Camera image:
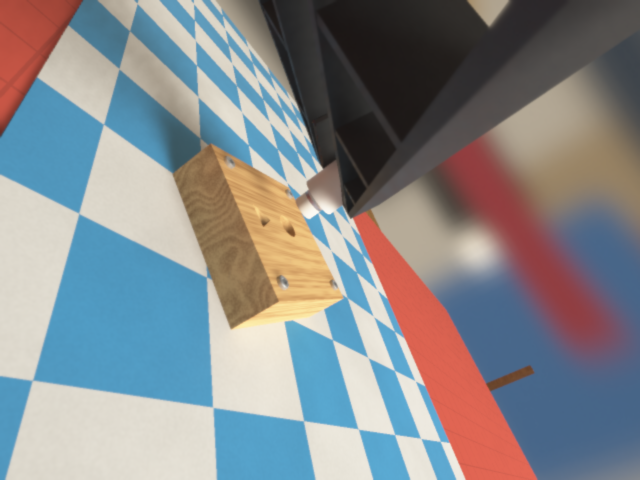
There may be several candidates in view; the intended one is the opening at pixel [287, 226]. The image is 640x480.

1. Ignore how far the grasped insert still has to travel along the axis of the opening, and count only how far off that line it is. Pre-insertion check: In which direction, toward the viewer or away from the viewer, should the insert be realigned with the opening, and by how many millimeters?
Away from the viewer, 8.2 mm

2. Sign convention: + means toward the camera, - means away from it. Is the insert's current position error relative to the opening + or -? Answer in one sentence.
The error is +.

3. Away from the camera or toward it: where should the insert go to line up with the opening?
Away from it

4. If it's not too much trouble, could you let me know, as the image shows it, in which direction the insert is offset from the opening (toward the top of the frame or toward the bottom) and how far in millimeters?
Toward the top of the frame, 2.1 mm

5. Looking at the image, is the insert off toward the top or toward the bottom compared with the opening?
It's off toward the top of the image.
